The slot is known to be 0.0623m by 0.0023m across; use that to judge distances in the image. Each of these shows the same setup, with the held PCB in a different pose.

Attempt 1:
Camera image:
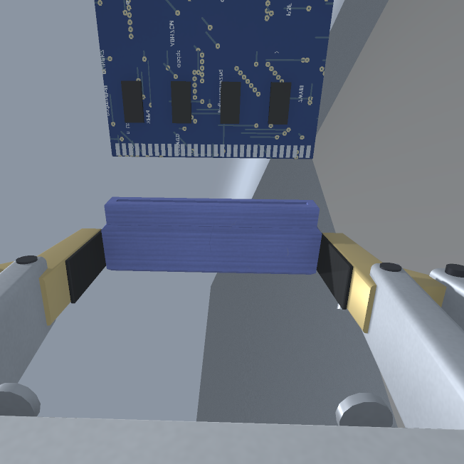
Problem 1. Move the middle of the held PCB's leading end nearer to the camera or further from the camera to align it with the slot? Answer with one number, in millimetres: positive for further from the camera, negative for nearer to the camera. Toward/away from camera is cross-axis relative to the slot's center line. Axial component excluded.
0
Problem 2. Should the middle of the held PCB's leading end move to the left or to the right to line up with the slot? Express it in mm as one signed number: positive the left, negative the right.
0
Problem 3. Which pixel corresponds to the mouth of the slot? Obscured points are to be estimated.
[211, 201]
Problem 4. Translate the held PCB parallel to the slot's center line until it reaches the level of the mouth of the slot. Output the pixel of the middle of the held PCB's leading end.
[211, 201]
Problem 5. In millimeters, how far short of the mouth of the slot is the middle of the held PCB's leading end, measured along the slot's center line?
14 mm

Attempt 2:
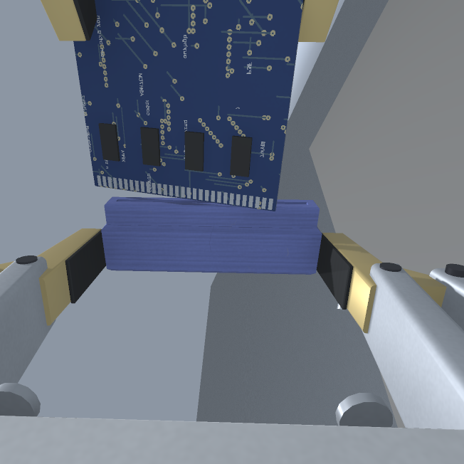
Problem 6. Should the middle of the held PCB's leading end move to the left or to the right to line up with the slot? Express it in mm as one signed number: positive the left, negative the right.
-10
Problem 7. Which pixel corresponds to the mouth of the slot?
[211, 201]
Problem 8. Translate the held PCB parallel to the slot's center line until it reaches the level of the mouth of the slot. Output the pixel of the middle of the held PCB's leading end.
[180, 201]
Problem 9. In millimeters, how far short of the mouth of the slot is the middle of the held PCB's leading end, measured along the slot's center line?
2 mm

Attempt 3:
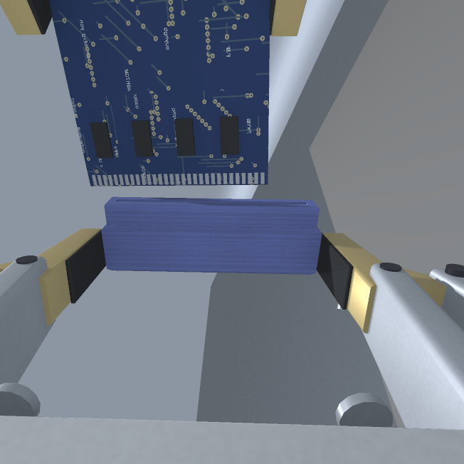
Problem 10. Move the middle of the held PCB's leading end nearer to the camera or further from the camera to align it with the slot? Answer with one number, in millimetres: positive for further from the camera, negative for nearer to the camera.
-7
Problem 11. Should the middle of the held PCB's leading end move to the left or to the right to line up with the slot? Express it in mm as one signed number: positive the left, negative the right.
-12
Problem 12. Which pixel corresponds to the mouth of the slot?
[211, 201]
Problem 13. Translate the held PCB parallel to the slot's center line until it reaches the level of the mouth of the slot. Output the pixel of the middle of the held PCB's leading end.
[176, 195]
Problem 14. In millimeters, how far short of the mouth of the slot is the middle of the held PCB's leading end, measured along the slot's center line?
4 mm

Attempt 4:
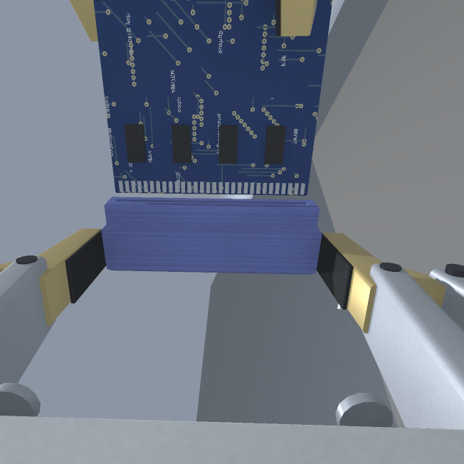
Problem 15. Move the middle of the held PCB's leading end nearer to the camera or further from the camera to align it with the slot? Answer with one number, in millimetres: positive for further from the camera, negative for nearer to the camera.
0
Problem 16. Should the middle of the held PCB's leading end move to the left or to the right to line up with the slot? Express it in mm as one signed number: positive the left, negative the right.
0
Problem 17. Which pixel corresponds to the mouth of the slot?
[211, 201]
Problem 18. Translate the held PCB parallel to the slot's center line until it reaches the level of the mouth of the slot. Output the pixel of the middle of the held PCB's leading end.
[210, 201]
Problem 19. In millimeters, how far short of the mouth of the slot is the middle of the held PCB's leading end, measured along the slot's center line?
3 mm

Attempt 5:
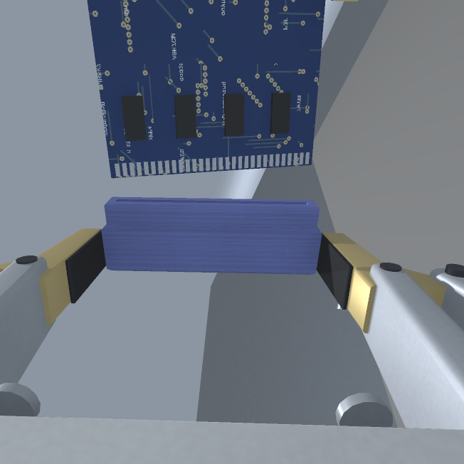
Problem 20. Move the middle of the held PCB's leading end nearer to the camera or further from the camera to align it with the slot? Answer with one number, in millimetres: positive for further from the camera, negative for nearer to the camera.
4
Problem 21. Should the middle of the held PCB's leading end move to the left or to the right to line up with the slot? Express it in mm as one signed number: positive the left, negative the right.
1
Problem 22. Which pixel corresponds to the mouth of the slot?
[211, 201]
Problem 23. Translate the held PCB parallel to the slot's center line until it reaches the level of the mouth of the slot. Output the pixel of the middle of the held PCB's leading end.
[216, 206]
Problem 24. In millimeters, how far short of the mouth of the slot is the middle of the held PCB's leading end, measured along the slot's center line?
11 mm

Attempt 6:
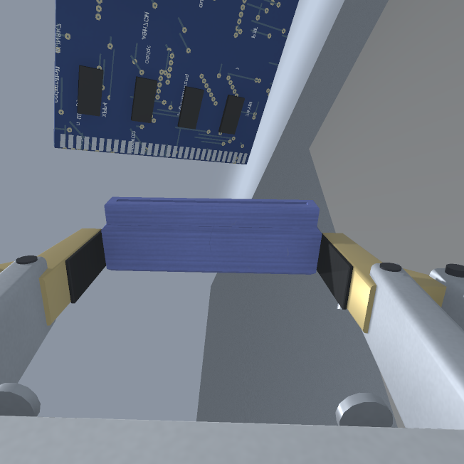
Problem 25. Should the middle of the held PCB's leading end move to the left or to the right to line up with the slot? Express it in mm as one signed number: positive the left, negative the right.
-15
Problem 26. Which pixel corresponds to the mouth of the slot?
[211, 201]
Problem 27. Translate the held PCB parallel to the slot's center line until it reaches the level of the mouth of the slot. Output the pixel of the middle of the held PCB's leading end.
[165, 201]
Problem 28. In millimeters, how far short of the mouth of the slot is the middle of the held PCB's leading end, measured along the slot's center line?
14 mm

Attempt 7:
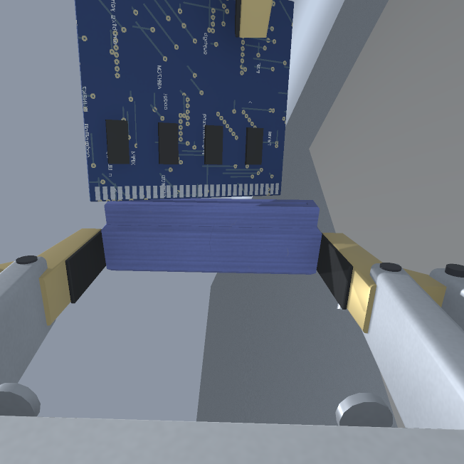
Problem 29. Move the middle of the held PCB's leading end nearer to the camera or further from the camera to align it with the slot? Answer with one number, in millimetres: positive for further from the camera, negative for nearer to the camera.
6
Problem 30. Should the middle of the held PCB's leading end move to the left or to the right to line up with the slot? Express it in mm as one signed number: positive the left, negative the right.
-5
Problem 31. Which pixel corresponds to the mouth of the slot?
[211, 201]
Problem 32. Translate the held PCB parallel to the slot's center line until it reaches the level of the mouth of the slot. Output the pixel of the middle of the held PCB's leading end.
[195, 208]
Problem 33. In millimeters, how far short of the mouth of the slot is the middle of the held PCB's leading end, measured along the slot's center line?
3 mm

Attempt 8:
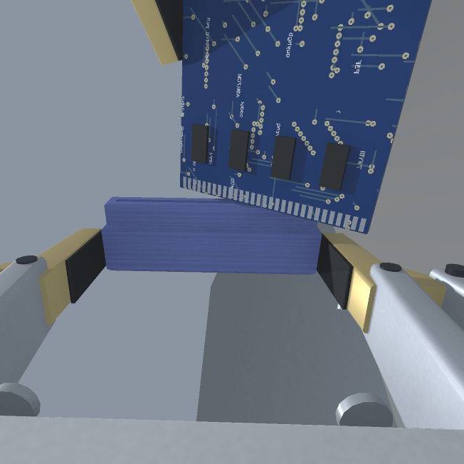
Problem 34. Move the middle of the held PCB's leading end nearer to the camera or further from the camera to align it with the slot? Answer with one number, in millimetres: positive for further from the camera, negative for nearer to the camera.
8
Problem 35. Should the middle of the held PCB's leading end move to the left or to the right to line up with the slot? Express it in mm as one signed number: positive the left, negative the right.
16
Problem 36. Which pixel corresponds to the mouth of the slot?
[211, 201]
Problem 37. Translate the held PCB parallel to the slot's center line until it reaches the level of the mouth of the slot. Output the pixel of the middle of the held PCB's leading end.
[261, 211]
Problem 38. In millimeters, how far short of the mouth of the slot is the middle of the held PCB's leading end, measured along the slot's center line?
1 mm
